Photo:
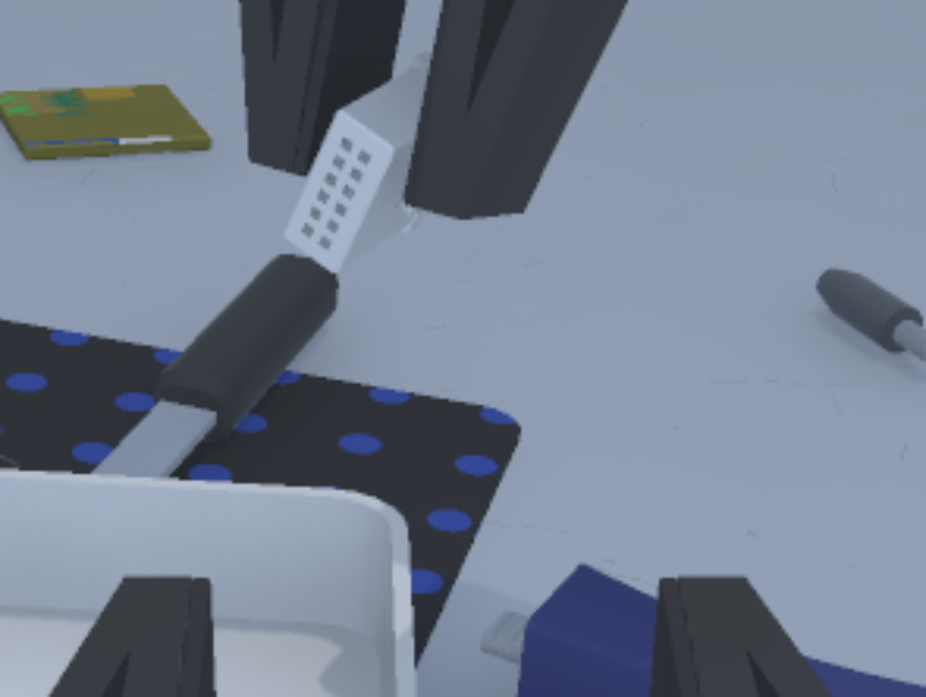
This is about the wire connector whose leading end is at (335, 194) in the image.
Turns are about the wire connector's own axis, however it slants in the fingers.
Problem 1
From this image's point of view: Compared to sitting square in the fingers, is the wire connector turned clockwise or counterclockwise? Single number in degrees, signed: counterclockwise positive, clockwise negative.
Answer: -22
